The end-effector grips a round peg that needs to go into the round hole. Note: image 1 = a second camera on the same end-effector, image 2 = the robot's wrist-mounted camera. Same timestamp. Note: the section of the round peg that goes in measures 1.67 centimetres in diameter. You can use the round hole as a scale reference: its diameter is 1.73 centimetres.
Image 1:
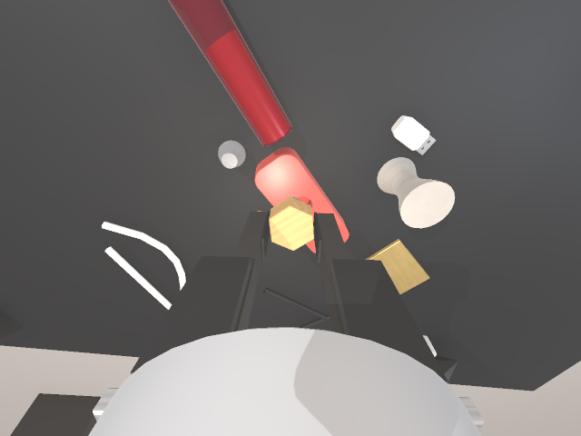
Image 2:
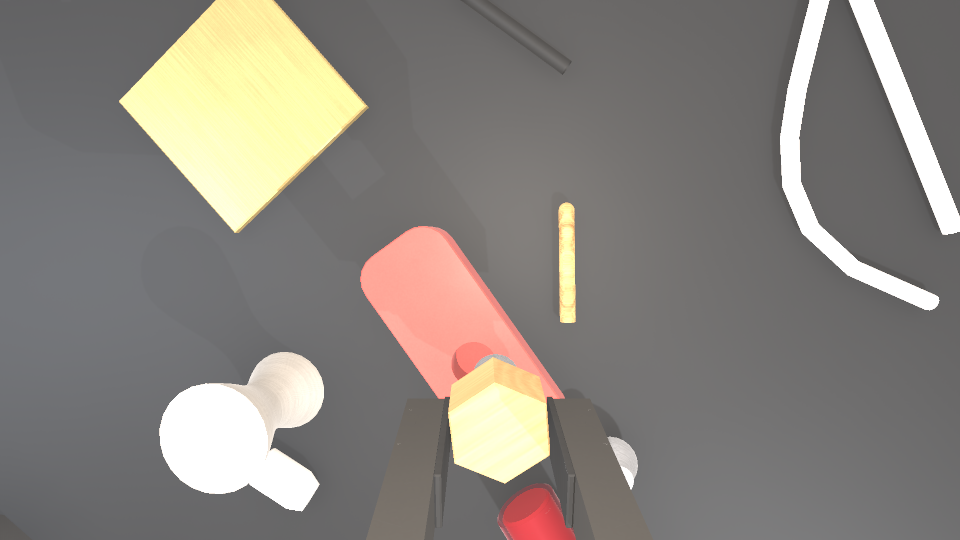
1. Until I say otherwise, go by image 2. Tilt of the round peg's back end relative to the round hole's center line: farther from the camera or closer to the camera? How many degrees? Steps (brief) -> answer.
Leading end at [495, 373]
30 mm back along its center line: [498, 413]
If it were straight, that would be at [490, 399]
The difference has a component of 11.8 px farther from the camera
At about 3.12 px/mm, that's 11.8 / 3.12 = 3.8 mm
Its back end leans asin(3.8 / 30) = 7° that way, so its leading end points closer to the camera
Final answer: farther, 7 degrees
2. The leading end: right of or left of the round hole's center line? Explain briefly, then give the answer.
Leading end at [495, 373], round hole at [473, 364]
Gap along the axis ≈ 3.4 mm
Pushed straight in, it lands at [496, 370]
Its miss has a component of 22.9 px right
Scale that way ≈ 2.66 px/mm
Offset = 22.9 / 2.66 = 8.6 mm
Final answer: right
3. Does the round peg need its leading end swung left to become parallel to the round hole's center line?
no
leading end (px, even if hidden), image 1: [292, 206]
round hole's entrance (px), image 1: [302, 206]
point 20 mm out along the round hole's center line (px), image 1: [304, 219]
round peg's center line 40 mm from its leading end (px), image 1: [291, 227]
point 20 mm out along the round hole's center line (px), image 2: [468, 379]
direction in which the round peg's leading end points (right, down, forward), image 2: [0.00, -0.22, 0.97]
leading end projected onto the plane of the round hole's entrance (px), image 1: [291, 203]
